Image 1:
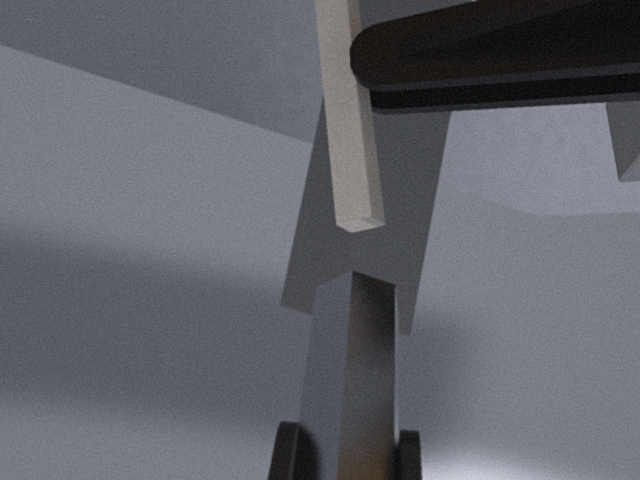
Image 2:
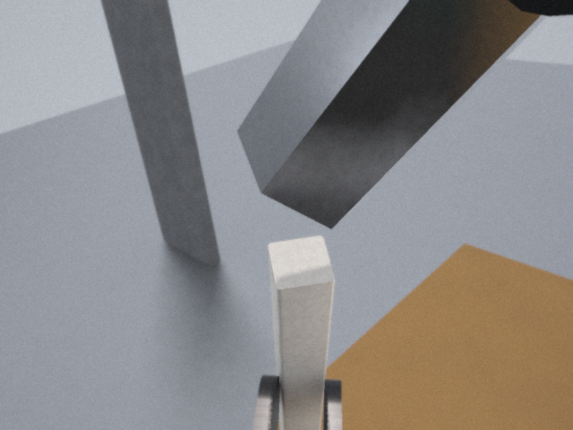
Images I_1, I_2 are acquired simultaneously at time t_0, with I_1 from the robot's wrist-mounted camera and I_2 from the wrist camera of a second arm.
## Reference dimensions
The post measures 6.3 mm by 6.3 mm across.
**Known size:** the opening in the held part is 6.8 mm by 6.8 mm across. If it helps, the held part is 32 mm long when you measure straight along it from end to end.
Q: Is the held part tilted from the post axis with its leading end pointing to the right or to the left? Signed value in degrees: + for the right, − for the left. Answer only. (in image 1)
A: 7
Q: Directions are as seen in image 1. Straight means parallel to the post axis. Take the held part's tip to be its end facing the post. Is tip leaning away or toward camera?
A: away
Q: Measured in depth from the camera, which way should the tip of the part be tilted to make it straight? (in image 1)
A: Toward the camera
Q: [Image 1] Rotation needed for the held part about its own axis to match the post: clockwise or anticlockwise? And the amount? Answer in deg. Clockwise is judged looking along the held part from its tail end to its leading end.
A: Anticlockwise, 18°
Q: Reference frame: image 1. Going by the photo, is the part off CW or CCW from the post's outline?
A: It's off 18° CW.
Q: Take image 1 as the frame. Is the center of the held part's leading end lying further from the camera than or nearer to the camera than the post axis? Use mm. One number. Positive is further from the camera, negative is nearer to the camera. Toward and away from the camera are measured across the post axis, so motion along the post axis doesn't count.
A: 0.3
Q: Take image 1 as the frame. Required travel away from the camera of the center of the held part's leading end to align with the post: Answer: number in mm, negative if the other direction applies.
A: -0.3
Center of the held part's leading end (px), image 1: [357, 299]
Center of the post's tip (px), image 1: [361, 224]
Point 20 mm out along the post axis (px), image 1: [374, 348]
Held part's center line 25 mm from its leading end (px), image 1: [348, 450]
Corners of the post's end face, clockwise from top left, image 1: [335, 224], [371, 215], [386, 225], [351, 232]
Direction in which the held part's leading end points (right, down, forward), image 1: [0.10, -0.70, 0.71]
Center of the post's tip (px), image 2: [300, 261]
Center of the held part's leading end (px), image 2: [301, 169]
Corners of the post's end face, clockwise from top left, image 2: [267, 243], [322, 235], [335, 280], [276, 290]
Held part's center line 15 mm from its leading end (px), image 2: [404, 42]
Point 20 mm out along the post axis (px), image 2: [302, 113]
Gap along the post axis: 12.1 mm
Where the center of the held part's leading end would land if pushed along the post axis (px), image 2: [300, 248]
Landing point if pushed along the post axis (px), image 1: [350, 226]
